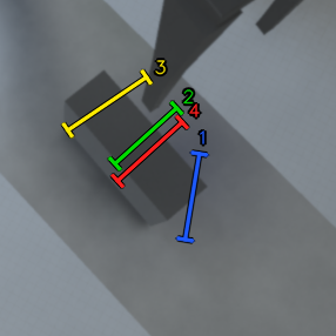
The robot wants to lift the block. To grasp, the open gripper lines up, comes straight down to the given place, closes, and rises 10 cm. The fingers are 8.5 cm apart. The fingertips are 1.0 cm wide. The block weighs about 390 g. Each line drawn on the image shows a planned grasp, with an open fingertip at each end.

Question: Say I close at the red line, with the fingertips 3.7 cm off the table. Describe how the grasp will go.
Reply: It's held firmly, and lifts cleanly.
